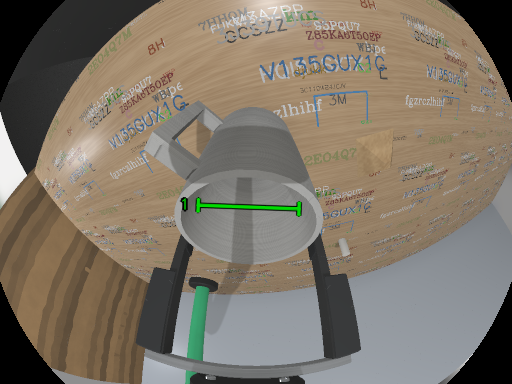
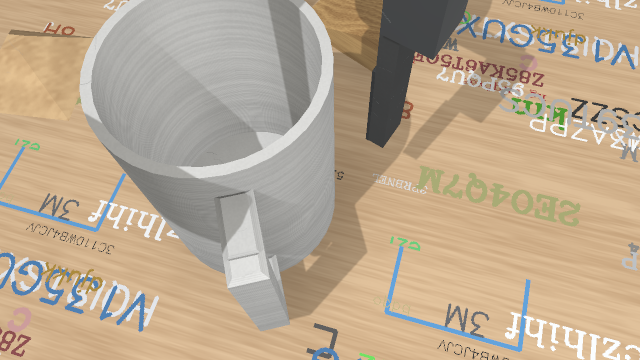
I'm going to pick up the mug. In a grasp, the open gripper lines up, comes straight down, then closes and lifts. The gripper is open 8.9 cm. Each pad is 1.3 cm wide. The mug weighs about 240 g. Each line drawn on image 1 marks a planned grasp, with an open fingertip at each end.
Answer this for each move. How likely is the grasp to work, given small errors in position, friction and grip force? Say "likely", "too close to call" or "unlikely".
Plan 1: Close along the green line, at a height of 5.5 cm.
unlikely
